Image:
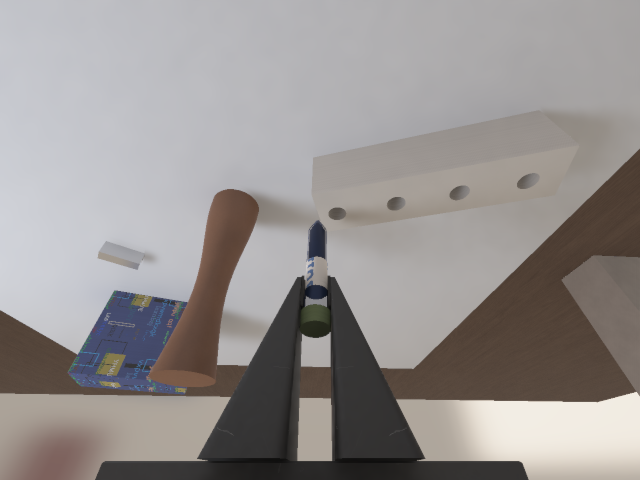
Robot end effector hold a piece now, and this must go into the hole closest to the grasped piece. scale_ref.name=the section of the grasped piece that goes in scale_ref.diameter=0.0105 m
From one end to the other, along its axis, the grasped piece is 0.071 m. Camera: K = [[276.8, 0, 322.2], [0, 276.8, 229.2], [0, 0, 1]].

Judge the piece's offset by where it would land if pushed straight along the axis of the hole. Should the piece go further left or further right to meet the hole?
right
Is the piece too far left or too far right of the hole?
left
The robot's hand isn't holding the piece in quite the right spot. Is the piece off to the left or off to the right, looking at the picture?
It's off to the left.
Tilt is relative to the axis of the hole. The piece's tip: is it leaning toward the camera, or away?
away
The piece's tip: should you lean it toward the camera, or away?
toward
